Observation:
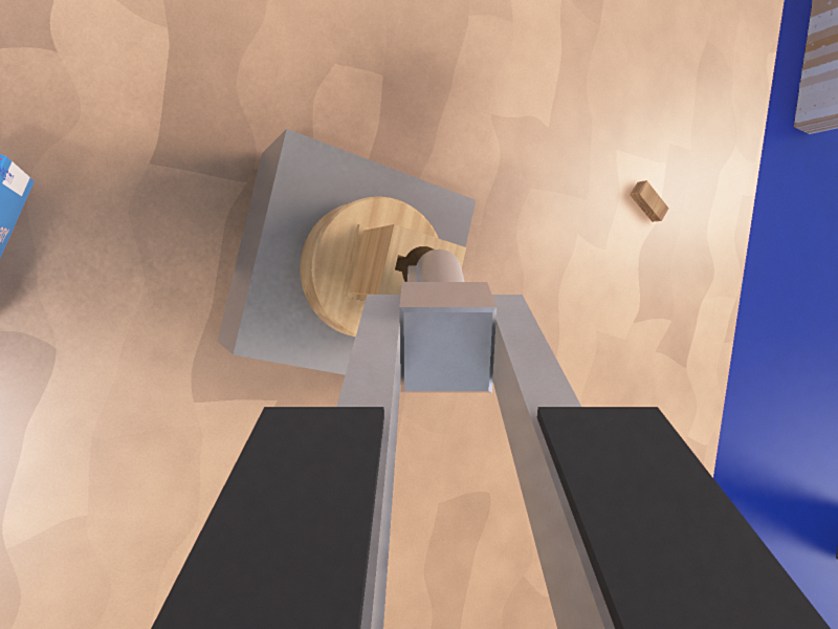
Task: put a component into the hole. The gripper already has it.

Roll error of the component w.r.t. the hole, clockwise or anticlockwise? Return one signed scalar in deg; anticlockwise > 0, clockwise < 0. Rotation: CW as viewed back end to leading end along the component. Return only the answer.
+18.3

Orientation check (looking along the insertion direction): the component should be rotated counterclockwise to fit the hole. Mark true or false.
False

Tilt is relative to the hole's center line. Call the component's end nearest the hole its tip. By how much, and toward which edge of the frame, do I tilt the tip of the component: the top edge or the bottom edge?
16.5° toward the bottom edge

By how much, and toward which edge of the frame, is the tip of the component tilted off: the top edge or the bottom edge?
16.5° toward the top edge

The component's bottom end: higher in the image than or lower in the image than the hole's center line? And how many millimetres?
0.5 mm lower

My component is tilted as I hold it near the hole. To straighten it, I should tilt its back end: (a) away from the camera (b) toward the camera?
a

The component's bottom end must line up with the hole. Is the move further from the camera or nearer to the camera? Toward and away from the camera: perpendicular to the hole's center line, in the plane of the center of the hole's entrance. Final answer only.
Nearer

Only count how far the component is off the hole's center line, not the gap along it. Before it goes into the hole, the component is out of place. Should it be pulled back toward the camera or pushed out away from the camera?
Pulled back
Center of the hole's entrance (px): (423, 270)
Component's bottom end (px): (438, 271)
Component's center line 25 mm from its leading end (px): (441, 294)
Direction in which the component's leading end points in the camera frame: [0.00, -0.36, 0.93]
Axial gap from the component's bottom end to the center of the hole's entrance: 7.4 mm
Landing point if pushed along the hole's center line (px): (428, 271)
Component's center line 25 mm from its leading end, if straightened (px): (476, 271)
